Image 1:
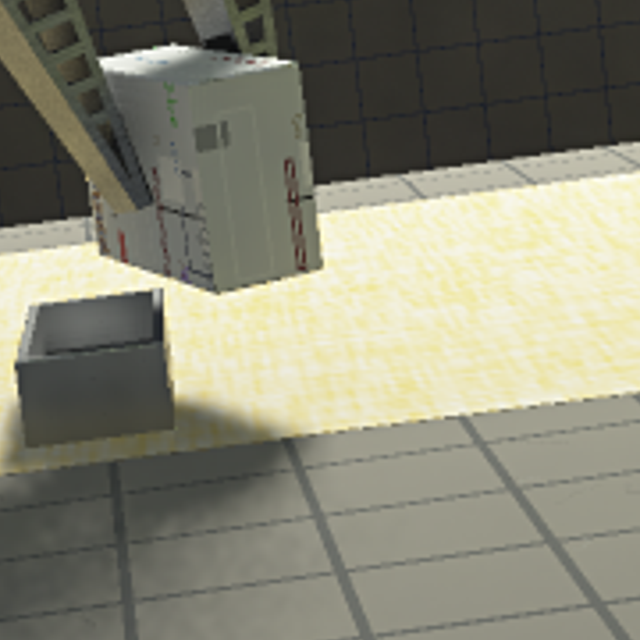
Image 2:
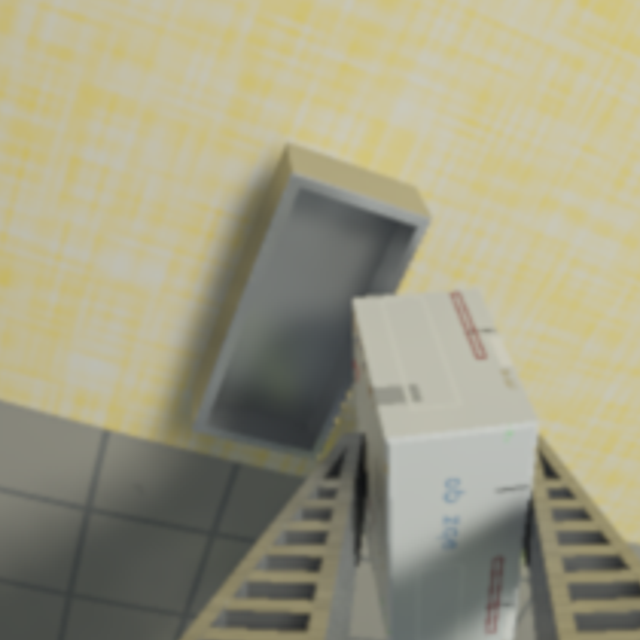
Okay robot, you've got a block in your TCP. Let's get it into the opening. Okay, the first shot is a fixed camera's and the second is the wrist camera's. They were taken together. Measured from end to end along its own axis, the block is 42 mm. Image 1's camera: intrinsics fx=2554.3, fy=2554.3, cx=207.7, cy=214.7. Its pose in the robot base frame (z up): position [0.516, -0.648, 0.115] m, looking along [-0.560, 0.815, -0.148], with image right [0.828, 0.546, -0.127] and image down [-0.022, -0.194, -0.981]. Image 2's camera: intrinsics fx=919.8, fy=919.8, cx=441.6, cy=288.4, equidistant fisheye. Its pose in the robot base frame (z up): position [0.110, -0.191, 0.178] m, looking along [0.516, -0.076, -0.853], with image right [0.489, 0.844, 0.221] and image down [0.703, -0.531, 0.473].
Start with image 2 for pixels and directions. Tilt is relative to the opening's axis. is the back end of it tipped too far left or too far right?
left

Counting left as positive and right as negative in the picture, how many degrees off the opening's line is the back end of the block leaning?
2°

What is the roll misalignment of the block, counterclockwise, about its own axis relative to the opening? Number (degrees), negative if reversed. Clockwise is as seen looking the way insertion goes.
24

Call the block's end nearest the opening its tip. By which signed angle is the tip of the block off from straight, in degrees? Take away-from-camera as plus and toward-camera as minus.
-2°

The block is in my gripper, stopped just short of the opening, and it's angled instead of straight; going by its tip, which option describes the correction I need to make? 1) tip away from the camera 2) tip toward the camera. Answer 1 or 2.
1

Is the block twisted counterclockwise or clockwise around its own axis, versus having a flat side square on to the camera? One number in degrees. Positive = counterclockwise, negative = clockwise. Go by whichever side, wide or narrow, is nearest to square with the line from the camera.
-13

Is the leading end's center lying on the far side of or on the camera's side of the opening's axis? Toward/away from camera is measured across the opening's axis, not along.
far side

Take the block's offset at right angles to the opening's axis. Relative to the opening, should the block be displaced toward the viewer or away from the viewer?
Toward the viewer
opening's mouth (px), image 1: [92, 322]
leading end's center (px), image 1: [207, 263]
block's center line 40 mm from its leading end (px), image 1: [181, 71]
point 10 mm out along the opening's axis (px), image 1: [86, 275]
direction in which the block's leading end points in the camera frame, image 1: [0.13, 0.97, 0.19]
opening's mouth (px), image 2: [305, 330]
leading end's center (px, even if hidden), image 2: [414, 410]
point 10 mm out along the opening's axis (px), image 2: [310, 357]
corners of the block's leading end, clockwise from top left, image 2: [355, 299], [474, 289], [463, 500], [363, 512]
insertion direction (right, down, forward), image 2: [-0.22, -0.47, 0.85]
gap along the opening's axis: 10.2 mm
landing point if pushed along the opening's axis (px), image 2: [405, 382]
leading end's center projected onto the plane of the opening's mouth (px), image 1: [213, 311]

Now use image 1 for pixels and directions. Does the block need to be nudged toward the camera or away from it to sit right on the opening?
Away from it
